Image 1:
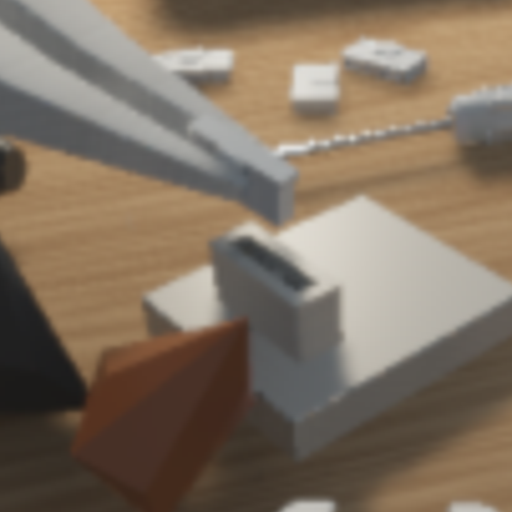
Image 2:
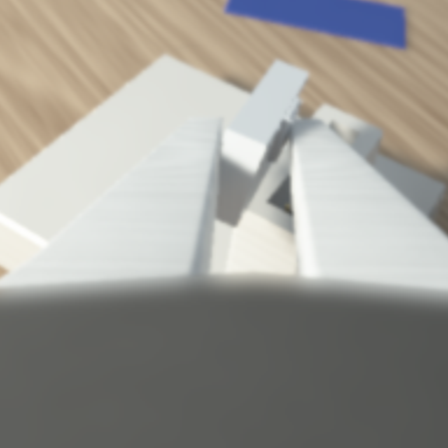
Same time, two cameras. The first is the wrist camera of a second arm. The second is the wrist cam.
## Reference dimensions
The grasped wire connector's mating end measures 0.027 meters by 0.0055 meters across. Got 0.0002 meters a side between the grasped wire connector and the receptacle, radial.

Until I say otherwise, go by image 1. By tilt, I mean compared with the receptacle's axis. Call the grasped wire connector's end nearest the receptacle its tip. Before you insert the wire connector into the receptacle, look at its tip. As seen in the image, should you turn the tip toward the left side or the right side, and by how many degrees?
The right side, 4 degrees
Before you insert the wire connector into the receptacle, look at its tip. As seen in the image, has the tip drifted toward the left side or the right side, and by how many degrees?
The left side, 4 degrees
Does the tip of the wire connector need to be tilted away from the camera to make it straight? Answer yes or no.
no
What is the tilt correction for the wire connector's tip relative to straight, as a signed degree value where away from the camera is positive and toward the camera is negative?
-12°
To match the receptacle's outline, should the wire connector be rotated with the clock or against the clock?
with
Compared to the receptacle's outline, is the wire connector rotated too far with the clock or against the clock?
against
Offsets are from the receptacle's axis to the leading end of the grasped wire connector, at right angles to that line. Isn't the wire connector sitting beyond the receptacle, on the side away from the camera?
Yes
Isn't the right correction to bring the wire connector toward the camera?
Yes
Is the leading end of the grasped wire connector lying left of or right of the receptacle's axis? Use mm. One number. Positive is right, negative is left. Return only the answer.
-5.1
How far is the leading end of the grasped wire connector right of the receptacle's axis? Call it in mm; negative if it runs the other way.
-5.1
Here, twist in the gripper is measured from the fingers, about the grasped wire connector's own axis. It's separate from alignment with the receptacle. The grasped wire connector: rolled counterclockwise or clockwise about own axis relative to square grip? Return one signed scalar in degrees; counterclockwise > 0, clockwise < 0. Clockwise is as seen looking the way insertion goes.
-16
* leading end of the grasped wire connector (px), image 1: (243, 196)
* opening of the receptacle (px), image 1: (272, 261)
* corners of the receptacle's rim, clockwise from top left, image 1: (227, 242), (248, 233), (320, 282), (299, 293)
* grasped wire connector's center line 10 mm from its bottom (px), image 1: (242, 164)
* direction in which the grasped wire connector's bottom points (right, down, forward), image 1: [-0.08, 0.65, 0.76]
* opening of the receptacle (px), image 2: (316, 165)
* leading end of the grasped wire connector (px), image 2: (244, 178)
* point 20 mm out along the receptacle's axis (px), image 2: (338, 73)
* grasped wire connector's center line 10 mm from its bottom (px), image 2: (262, 125)
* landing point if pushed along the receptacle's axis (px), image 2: (238, 210)
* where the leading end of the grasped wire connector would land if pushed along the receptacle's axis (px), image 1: (246, 221)
